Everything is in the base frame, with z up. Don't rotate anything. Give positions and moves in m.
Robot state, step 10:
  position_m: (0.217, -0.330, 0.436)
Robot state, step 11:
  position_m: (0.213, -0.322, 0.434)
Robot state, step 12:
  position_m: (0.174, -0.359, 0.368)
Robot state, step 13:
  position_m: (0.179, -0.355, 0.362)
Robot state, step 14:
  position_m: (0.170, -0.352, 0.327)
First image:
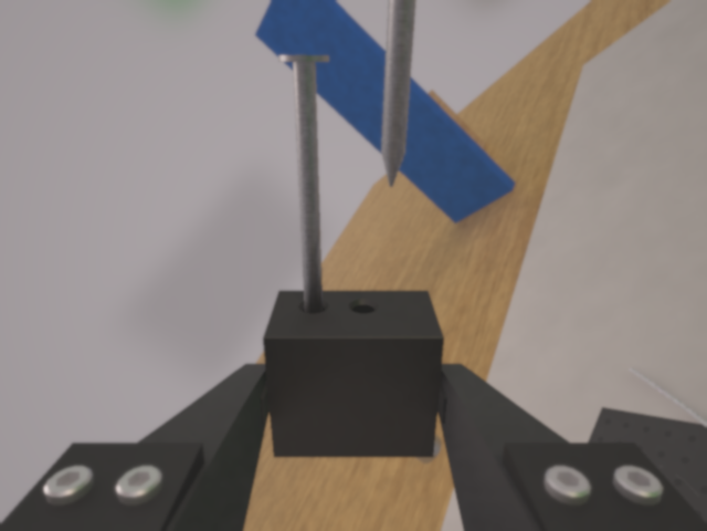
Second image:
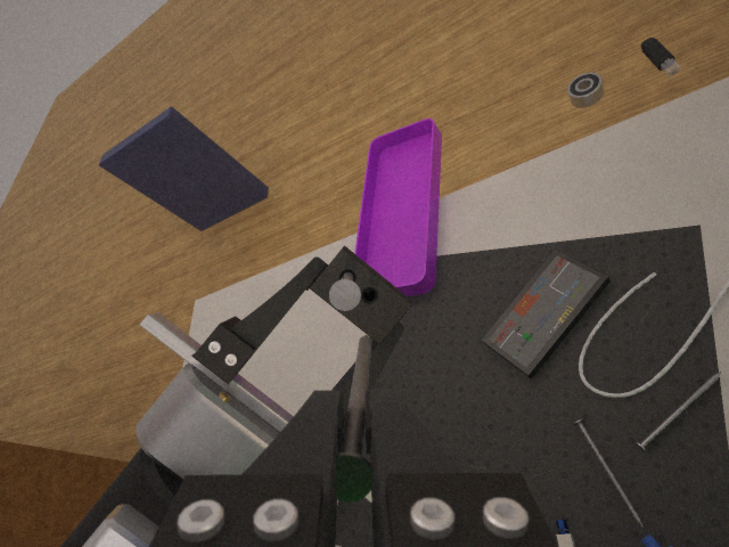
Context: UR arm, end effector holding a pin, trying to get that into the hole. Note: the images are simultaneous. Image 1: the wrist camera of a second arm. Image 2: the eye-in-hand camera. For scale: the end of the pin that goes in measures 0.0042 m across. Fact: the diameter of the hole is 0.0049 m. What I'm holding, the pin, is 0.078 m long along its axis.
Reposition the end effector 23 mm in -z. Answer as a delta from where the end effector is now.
(0.000, 0.000, -0.023)

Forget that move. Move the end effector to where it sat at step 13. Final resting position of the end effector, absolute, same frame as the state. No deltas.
(0.179, -0.355, 0.362)
